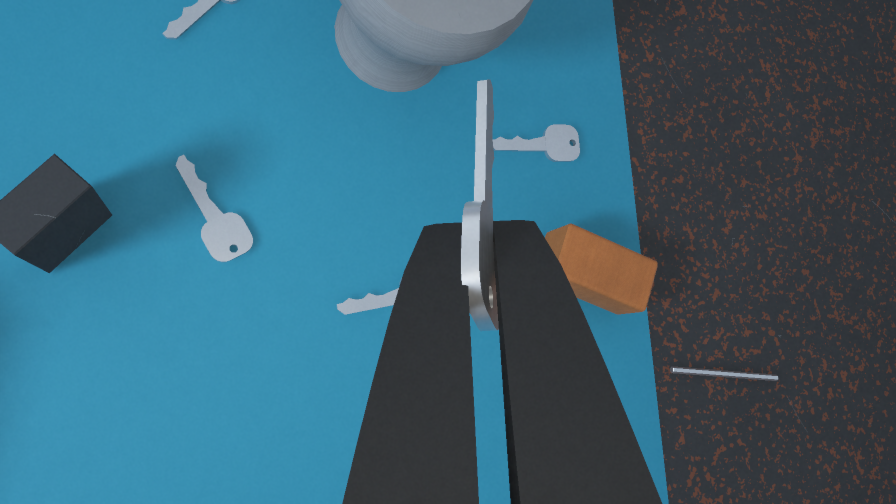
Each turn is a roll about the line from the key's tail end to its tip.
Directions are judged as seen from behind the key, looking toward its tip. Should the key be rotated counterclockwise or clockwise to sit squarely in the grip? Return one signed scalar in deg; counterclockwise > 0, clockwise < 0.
-12
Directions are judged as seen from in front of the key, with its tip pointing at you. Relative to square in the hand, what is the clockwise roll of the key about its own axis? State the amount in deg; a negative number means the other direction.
12
